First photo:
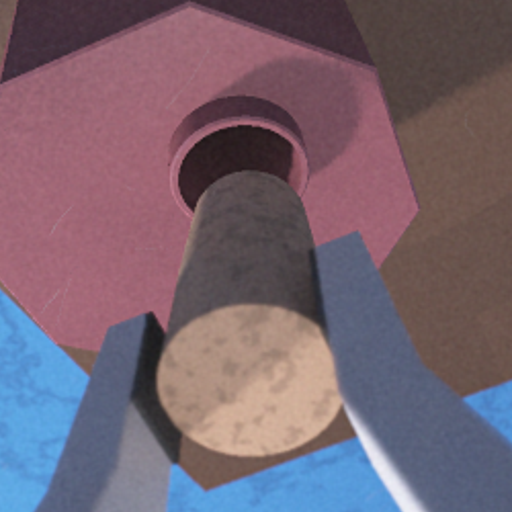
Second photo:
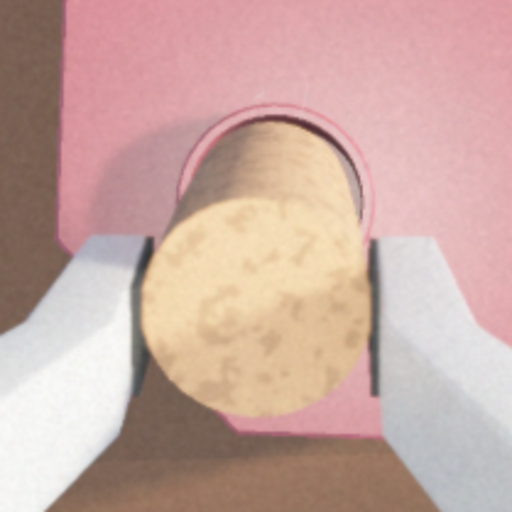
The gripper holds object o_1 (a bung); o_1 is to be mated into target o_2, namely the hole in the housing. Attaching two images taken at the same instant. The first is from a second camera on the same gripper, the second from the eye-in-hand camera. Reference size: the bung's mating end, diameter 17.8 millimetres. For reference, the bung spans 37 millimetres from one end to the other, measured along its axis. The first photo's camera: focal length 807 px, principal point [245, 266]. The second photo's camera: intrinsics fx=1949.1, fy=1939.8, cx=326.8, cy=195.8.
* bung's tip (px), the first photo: [250, 223]
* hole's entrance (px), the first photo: [240, 178]
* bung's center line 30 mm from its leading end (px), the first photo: [251, 347]
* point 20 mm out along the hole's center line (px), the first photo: [257, 269]
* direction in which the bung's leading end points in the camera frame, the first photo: [0.00, -0.49, 0.87]
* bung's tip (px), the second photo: [270, 199]
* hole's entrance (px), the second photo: [275, 202]
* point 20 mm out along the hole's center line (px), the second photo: [267, 201]
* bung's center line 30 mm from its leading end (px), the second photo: [259, 286]
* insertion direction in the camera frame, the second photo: [0.01, 0.01, 1.00]
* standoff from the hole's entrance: 10 mm
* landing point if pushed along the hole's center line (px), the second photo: [274, 199]
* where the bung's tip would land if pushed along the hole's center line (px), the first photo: [242, 179]

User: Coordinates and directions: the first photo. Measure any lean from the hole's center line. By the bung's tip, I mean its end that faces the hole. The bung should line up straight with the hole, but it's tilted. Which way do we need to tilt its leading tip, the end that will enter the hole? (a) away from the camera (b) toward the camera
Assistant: b

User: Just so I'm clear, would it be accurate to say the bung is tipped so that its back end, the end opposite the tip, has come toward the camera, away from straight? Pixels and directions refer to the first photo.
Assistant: Yes

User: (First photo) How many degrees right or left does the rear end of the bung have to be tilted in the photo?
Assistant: 4° right.

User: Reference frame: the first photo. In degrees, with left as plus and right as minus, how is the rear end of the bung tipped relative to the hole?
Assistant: +4°

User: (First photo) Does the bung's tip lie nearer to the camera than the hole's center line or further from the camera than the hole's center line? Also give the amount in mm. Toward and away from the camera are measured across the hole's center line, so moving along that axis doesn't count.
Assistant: 0 mm
